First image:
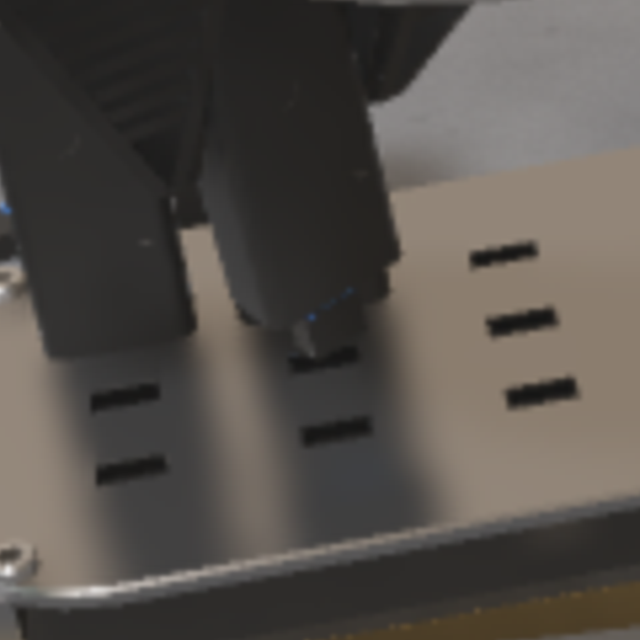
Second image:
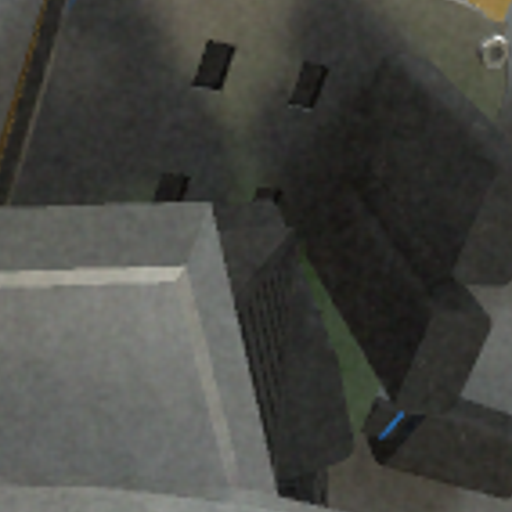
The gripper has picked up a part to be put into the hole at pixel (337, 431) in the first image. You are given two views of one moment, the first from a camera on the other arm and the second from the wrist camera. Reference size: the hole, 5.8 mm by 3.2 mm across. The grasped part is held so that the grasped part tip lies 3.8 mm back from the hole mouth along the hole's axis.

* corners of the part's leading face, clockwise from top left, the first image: (297, 347), (349, 315), (368, 330), (316, 362)
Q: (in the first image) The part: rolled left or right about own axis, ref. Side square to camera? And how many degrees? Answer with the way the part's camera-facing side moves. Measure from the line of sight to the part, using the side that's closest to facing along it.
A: Unclear from this view: probably between 13.0° right and 49.0° right. A closer look or another angle would help.
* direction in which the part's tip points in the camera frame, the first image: [0.15, 0.64, 0.75]
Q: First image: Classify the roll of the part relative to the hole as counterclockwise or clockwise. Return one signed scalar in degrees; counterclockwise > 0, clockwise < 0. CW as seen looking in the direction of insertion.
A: +28.3
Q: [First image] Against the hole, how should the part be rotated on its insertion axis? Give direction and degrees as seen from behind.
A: Clockwise 28.3°
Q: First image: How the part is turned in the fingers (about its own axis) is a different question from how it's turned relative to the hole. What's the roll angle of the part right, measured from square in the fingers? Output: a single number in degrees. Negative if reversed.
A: +0.4
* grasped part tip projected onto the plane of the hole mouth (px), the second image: (233, 213)
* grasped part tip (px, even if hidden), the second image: (242, 228)
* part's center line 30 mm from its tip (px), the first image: (256, 44)
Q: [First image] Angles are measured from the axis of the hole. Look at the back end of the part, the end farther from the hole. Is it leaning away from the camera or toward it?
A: Toward it
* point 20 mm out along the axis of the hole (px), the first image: (296, 221)
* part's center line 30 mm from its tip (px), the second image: (285, 362)
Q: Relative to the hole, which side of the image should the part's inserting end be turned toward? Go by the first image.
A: Left
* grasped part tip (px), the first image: (332, 339)
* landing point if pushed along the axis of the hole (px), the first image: (340, 377)
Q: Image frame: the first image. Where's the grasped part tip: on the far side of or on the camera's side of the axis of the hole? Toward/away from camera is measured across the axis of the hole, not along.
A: far side
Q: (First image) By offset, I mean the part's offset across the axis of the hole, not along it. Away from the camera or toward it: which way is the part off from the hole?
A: away
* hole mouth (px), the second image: (169, 196)
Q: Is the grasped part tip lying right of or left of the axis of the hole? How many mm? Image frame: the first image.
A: right, 1 mm
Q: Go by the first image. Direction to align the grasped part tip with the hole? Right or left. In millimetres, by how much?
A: left, 1 mm
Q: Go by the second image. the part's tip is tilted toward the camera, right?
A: no
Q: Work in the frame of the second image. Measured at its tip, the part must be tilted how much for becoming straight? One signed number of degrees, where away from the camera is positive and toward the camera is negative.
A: -7.4°
